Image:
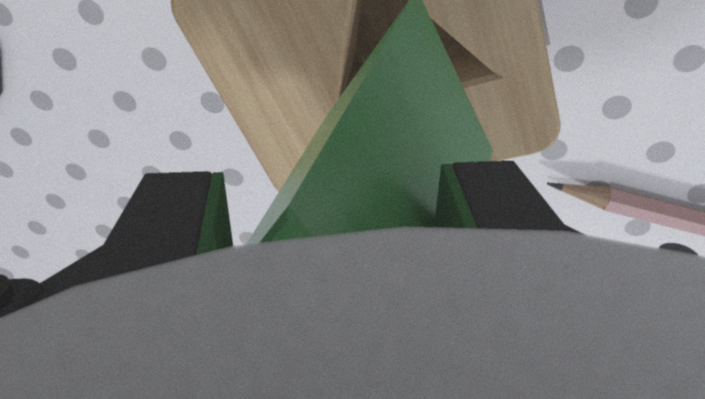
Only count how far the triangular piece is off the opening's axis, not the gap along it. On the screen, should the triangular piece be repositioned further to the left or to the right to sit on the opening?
It should be repositioned further to the left.

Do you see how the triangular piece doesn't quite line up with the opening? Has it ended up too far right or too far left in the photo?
It's ended up too far right.

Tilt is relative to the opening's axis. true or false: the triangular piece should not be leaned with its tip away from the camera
false

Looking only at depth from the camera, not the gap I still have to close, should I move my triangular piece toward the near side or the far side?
Toward the far side.

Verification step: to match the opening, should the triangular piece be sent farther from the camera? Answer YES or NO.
YES

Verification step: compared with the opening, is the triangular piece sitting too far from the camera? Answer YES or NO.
NO

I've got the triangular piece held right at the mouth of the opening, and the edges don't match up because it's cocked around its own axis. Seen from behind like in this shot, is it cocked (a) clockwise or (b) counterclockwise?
a

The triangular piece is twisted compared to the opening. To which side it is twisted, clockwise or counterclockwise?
Clockwise

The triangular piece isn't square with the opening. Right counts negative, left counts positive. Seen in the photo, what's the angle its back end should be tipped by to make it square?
-10°

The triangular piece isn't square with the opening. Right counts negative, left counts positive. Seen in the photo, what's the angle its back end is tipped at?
10°

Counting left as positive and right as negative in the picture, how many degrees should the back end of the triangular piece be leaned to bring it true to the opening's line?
-10°
